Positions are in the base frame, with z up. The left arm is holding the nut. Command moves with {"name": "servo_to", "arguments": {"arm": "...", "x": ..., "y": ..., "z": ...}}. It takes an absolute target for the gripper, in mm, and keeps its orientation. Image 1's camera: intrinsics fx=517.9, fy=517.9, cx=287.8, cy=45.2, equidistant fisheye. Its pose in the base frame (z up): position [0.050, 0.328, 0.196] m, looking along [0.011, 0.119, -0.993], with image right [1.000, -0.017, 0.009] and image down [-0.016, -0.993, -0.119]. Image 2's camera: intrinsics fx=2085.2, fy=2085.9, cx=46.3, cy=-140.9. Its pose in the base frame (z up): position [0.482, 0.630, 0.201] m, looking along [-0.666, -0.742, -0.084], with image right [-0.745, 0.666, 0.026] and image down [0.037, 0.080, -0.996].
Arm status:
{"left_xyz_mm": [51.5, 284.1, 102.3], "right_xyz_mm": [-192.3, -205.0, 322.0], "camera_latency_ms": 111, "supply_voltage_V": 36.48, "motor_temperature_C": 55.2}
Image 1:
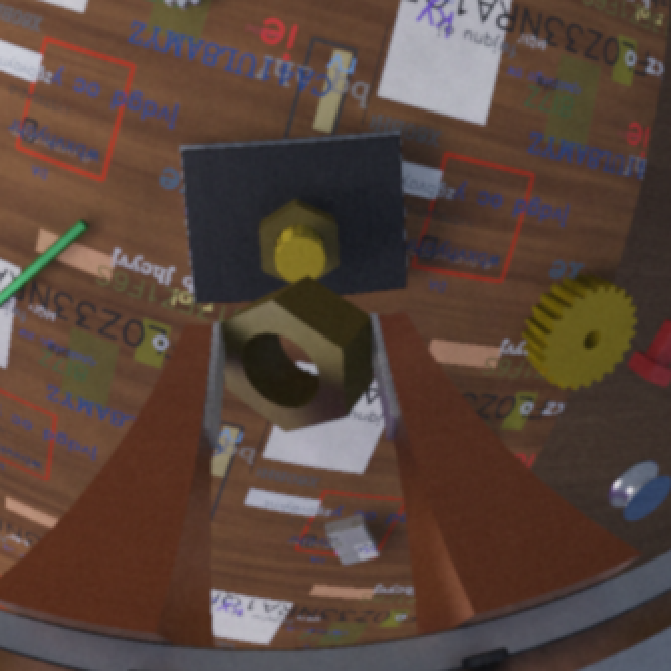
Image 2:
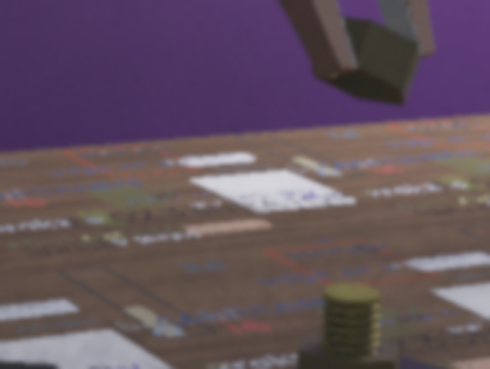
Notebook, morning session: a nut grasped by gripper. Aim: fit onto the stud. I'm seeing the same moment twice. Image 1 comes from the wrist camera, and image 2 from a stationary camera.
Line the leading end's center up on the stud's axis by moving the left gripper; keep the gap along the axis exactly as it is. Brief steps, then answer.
Now at [51.5, 284.1, 102.3]
Move by [-0.7, 0.4, 0.0]
x: 51.5 - 0.7 = 50.8
y: 284.1 + 0.4 = 284.5
z: 102.3 + 0.0 = 102.3
So: {"name": "servo_to", "arguments": {"arm": "left", "x": 50.8, "y": 284.5, "z": 102.3}}
